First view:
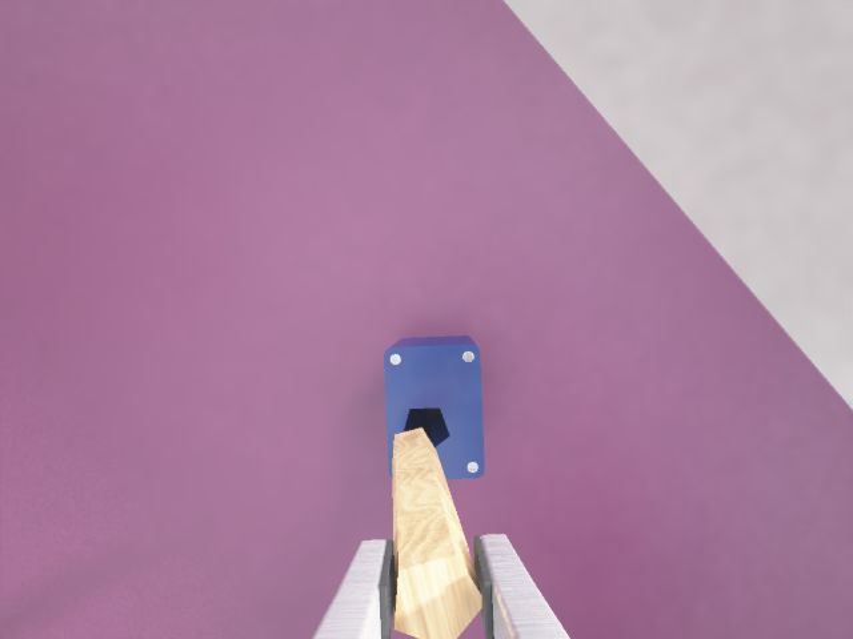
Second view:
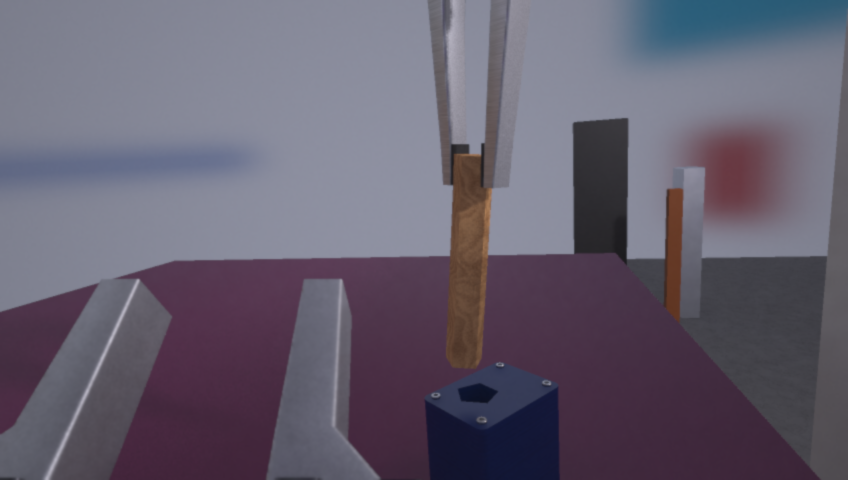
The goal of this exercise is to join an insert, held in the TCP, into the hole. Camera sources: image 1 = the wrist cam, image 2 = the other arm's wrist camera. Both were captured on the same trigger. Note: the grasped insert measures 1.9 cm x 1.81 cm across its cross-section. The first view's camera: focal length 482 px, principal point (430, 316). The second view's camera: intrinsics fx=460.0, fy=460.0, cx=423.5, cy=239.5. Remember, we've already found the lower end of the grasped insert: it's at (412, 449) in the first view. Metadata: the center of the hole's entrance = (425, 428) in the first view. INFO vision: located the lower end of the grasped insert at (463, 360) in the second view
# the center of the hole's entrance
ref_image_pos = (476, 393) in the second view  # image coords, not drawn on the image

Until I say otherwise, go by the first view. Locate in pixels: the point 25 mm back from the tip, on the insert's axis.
(415, 468)
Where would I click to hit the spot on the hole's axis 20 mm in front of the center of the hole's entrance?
(423, 441)
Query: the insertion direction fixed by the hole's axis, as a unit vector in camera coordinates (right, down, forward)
[0.04, -0.03, 1.00]
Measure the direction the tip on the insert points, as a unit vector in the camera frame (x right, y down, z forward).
[-0.08, -0.01, 1.00]
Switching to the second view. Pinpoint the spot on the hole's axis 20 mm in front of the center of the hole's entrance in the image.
(475, 357)
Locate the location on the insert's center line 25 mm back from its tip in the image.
(466, 316)
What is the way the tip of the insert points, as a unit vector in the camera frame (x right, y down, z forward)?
[-0.03, 0.97, 0.24]
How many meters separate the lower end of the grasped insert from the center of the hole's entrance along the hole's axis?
0.018 m
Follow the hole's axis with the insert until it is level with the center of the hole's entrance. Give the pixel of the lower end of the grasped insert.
(465, 392)
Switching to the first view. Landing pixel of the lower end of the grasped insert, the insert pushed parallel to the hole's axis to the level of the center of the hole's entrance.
(415, 437)
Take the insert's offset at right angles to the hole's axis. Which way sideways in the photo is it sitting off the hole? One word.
left
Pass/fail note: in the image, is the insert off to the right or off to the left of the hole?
Off to the left
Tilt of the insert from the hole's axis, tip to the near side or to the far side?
far side
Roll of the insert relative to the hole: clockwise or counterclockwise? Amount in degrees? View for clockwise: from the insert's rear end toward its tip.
11° counterclockwise
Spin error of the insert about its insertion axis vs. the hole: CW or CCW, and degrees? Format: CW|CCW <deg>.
CCW 11
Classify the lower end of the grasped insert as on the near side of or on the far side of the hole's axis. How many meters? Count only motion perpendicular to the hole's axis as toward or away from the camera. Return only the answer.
0.005 m to the far side
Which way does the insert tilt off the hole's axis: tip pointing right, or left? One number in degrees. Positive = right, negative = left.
-6
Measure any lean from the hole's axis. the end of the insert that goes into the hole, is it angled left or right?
left
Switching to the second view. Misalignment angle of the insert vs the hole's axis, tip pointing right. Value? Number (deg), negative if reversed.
-5
